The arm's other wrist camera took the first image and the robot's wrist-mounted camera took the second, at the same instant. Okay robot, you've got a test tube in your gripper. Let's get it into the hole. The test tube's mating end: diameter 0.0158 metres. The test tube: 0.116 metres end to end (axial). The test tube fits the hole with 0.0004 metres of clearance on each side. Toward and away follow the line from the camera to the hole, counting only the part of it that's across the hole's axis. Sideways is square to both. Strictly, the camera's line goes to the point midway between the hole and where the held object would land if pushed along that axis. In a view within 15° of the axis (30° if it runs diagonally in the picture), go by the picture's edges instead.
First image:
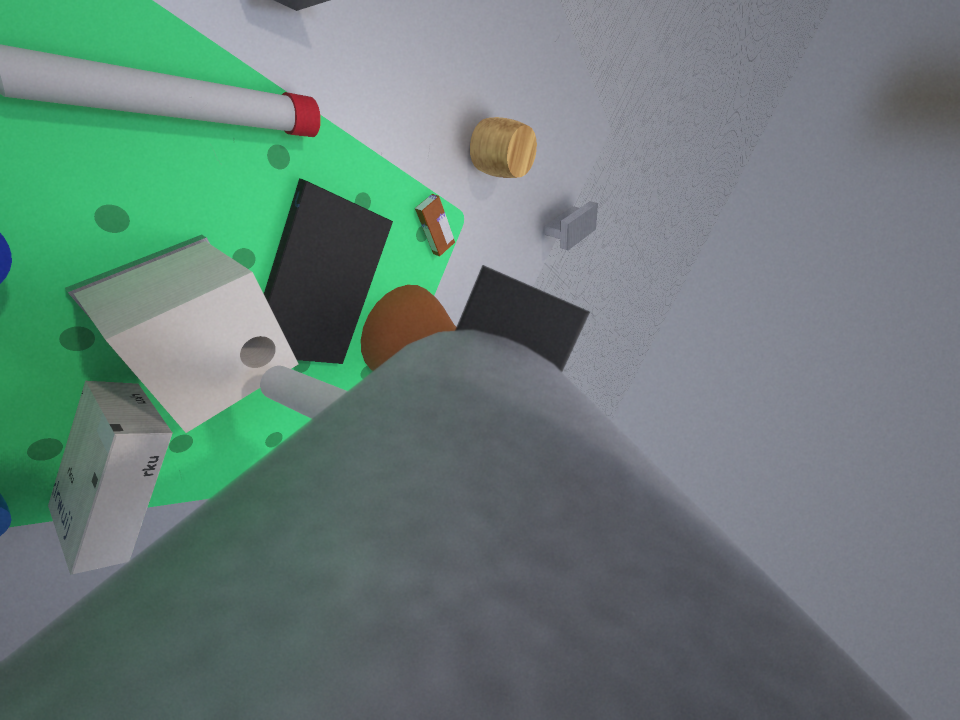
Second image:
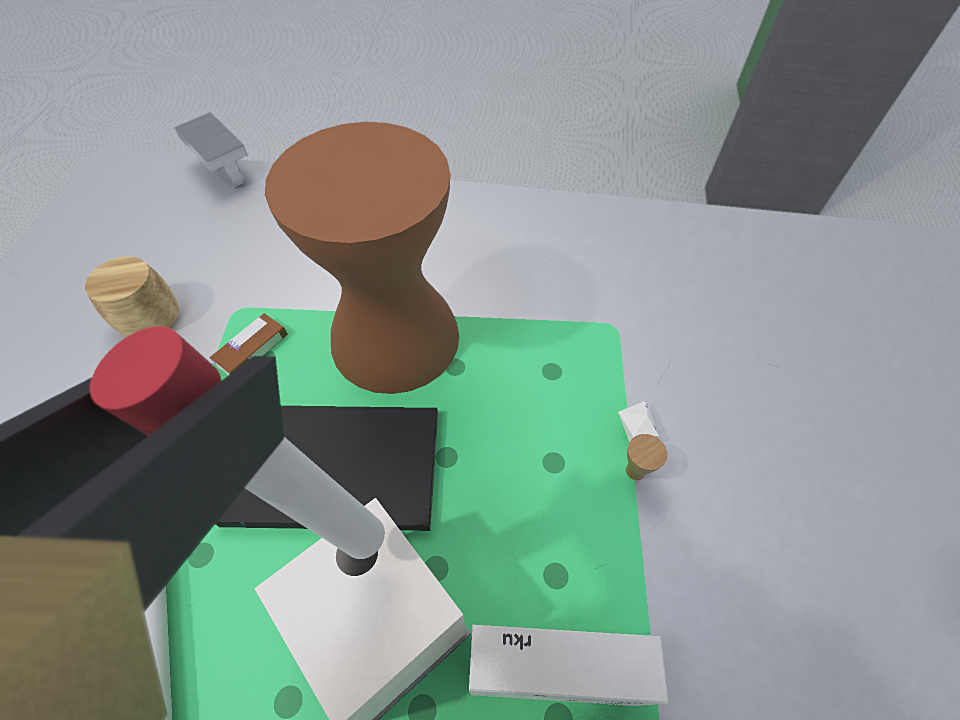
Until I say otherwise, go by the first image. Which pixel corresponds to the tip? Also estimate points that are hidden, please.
[275, 381]

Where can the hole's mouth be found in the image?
[258, 352]

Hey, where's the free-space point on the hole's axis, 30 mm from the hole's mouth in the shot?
[289, 379]

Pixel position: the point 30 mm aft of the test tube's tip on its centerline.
[314, 398]

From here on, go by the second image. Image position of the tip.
[365, 537]

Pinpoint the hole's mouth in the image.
[357, 553]

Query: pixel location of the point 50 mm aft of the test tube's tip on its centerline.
[299, 488]

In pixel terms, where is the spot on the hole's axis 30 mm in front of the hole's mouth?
[340, 532]

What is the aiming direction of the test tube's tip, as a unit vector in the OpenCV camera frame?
[0.21, 0.55, 0.81]

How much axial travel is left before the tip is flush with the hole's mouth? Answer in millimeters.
19.2 mm

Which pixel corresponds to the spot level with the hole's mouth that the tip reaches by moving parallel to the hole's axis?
[373, 550]

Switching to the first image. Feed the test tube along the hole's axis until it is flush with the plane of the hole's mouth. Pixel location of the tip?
[257, 364]

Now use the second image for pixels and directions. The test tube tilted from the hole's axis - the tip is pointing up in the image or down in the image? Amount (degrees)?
Down, 1°

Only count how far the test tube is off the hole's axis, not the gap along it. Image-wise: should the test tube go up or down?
Down

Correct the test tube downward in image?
Yes

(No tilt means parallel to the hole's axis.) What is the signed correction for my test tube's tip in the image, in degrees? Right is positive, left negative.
-12°

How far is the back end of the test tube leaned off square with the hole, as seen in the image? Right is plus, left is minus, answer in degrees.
-12°

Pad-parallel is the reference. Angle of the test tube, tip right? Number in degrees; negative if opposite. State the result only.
12

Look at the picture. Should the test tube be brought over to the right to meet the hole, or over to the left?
left

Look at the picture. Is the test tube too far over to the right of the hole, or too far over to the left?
right

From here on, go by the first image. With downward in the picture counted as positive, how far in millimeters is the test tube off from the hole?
+4.6 mm

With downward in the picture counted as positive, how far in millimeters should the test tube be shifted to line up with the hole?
-4.6 mm
